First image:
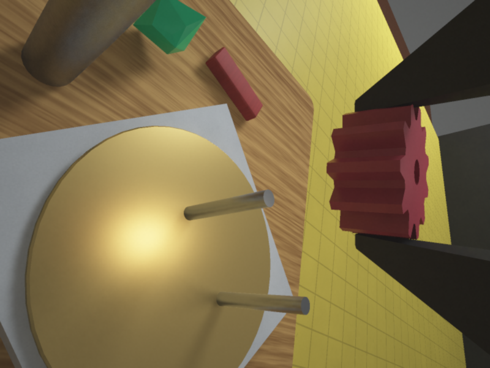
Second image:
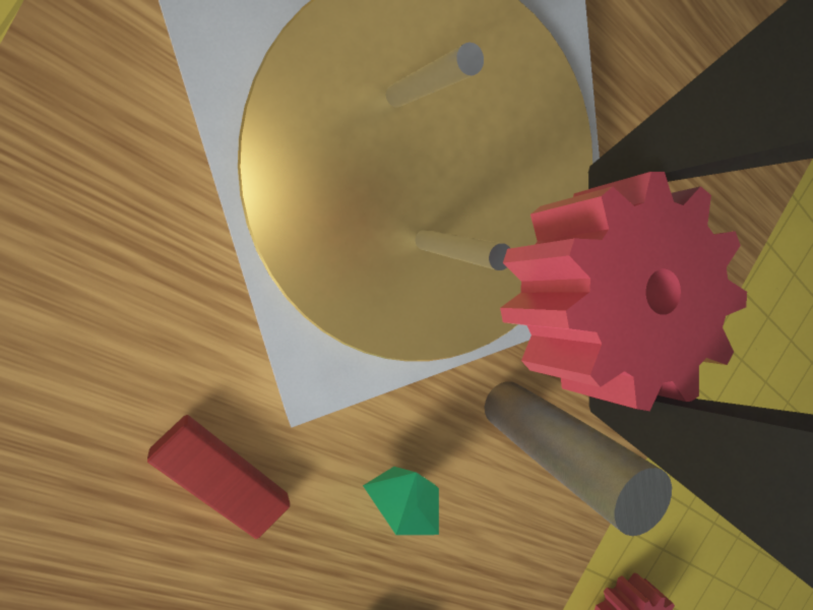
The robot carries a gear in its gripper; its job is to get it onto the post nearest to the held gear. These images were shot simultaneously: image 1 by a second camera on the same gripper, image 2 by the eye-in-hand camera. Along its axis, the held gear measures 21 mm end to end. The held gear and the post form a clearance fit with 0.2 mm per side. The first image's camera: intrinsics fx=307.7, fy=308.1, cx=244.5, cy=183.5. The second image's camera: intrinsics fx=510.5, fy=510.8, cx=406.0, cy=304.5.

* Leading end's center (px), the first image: (352, 173)
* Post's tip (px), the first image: (269, 198)
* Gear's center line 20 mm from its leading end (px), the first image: (414, 172)
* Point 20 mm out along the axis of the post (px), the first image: (309, 190)
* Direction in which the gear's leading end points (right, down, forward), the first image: [-0.77, -0.01, 0.64]
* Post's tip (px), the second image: (500, 257)
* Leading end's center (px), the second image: (585, 292)
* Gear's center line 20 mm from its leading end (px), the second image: (659, 291)
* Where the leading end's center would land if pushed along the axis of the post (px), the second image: (495, 268)
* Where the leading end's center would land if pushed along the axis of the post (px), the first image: (269, 190)
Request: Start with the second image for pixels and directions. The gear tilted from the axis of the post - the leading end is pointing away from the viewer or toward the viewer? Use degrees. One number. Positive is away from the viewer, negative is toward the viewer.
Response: +3
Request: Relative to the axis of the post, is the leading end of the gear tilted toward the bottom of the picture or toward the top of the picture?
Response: Down
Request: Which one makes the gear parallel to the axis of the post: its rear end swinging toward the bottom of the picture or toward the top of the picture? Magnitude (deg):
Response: Down, 10 degrees
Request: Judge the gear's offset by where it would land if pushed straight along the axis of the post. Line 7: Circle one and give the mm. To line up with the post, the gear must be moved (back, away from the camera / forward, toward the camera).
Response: Back, away from the camera, 1 mm
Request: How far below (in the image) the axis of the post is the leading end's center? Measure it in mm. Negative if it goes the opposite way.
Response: +3
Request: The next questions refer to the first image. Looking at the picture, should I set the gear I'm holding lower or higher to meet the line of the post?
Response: lower
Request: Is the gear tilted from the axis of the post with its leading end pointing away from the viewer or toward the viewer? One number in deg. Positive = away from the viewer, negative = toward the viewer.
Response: 0
